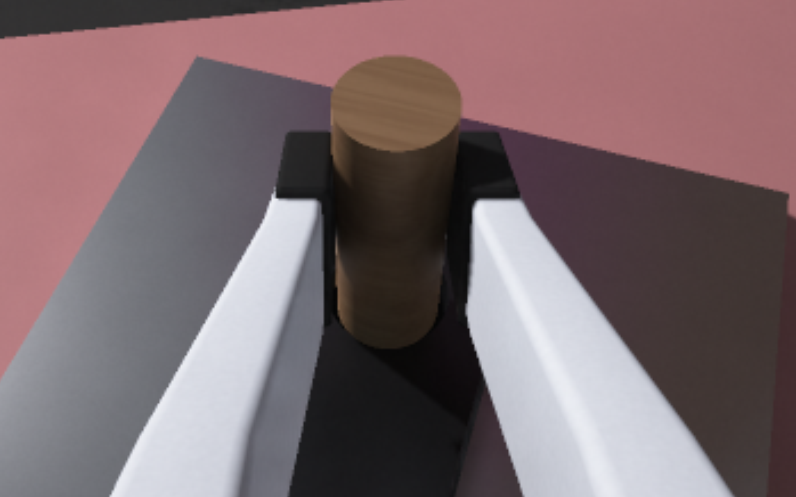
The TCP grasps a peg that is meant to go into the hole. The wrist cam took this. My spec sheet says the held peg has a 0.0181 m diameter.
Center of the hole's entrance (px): x=388, y=293
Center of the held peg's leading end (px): x=387, y=305
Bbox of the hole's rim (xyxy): [328, 244, 448, 345]
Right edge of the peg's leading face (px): x=437, y=307
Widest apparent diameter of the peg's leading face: 100 px
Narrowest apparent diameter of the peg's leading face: 84 px
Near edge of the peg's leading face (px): x=385, y=348
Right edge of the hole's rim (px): x=448, y=295
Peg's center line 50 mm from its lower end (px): x=395, y=116
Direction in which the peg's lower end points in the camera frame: [0.00, 0.60, 0.80]
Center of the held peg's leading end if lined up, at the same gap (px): x=388, y=289
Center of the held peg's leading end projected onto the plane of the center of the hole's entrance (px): x=387, y=308
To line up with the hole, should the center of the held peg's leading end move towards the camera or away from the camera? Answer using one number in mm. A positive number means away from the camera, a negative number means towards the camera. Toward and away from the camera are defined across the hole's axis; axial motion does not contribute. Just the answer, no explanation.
3.4
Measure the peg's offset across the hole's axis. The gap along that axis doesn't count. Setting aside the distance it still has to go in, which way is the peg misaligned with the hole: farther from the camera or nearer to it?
Nearer
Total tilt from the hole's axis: 0°
